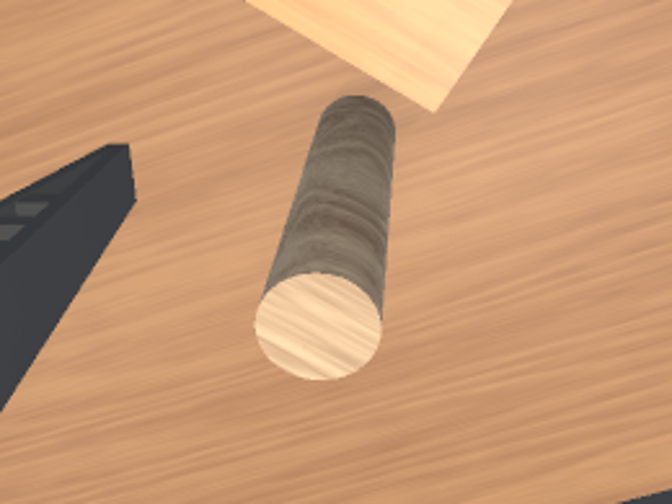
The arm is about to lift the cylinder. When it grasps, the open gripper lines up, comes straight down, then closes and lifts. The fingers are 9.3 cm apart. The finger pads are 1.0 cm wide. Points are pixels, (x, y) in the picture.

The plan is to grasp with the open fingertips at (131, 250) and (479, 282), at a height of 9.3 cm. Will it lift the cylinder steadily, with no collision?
Yes
